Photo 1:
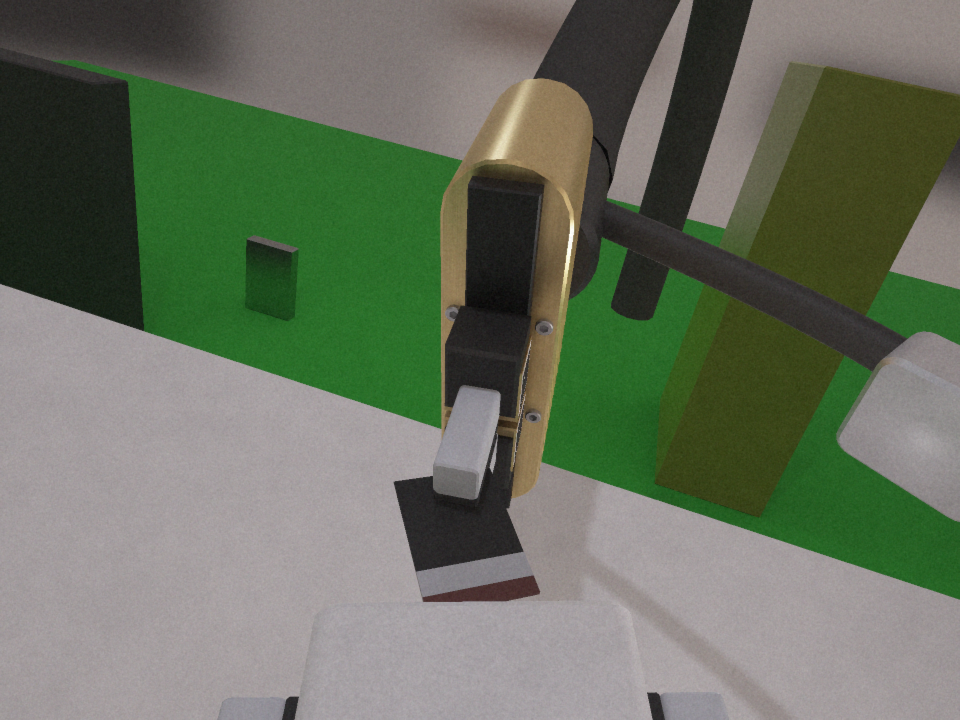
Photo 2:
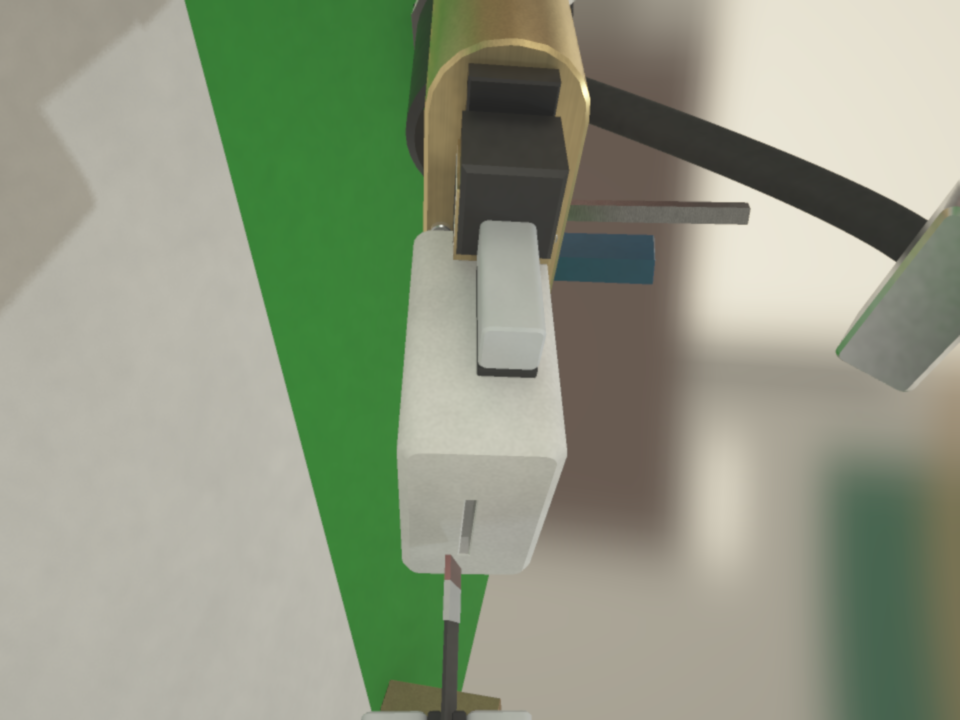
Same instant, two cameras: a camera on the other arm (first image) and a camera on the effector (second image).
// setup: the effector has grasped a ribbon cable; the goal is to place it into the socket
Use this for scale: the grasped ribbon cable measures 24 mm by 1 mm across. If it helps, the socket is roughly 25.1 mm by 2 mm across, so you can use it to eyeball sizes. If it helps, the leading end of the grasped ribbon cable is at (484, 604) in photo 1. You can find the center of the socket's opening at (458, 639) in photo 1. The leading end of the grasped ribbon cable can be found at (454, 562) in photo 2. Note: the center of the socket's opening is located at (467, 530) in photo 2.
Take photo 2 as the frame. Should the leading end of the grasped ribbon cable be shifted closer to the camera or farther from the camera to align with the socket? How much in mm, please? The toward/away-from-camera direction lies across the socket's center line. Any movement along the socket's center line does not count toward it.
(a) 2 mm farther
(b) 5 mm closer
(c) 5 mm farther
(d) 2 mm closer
c
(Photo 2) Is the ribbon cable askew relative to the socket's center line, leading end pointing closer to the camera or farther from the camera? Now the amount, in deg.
16 degrees closer
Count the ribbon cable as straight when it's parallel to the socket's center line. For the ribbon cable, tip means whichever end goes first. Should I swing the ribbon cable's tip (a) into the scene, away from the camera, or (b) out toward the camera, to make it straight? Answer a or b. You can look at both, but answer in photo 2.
a
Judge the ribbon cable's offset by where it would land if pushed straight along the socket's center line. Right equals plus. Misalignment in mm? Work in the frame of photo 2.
-2 mm
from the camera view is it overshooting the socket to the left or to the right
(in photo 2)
to the left
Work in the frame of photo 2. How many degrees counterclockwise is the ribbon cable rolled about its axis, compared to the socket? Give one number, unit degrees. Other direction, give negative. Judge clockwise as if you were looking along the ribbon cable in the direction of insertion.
7
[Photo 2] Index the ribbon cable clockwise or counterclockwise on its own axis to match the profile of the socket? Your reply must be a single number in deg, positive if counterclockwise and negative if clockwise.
-7
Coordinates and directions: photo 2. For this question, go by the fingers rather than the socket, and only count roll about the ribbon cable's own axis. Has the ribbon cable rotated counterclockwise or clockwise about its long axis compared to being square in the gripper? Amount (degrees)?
5 degrees counterclockwise
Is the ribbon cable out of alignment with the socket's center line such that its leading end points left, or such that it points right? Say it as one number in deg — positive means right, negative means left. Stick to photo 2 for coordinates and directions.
1
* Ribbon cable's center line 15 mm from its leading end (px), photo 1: (465, 543)
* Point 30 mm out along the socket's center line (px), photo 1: (460, 509)
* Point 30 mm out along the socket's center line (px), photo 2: (466, 699)
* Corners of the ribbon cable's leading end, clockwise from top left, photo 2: (445, 554), (451, 554), (461, 568), (456, 568)
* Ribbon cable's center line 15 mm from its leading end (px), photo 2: (451, 652)
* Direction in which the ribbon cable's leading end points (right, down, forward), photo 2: [0.02, -0.92, 0.39]
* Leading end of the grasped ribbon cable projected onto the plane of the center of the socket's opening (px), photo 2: (454, 518)
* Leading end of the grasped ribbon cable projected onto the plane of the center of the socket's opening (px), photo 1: (485, 646)
